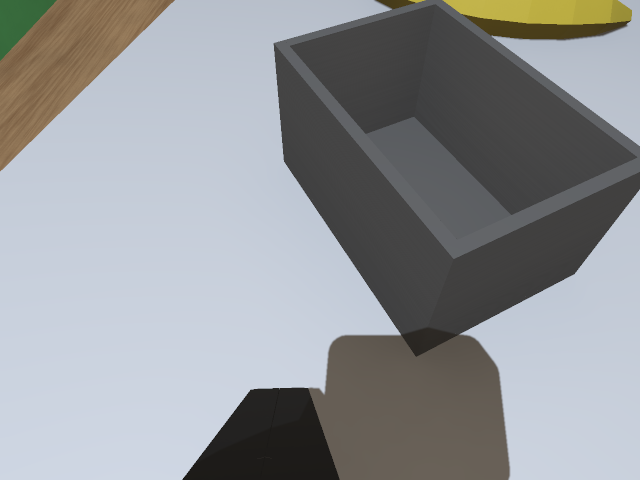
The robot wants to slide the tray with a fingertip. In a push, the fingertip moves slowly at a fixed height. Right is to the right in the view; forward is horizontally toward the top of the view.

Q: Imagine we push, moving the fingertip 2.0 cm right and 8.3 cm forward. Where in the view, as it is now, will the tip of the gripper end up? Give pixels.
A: (346, 171)

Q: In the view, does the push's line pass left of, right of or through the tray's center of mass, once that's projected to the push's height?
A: Left of it

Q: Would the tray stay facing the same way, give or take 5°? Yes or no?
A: No

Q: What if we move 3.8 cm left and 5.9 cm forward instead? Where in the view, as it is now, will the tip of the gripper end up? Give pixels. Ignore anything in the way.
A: (177, 222)
